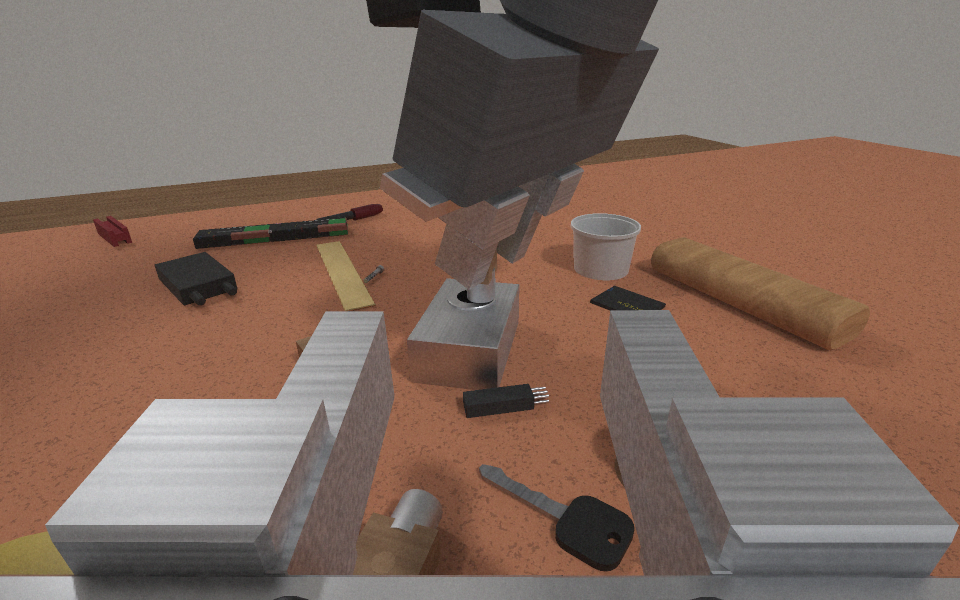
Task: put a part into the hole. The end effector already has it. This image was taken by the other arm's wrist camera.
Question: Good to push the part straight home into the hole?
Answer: No. Swing the part's rear end 3° toward the viewer, pivoting on its bottom. Shift the part 4.4 mm to the left and 2.5 mm away from the viewer. Then slide it straight in.
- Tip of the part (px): (481, 297)
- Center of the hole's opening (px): (471, 296)
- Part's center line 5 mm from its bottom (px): (481, 287)
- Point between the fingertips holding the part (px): (481, 260)
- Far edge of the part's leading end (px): (481, 291)
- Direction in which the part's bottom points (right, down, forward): [0.03, 0.92, 0.40]
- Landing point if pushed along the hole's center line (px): (481, 298)
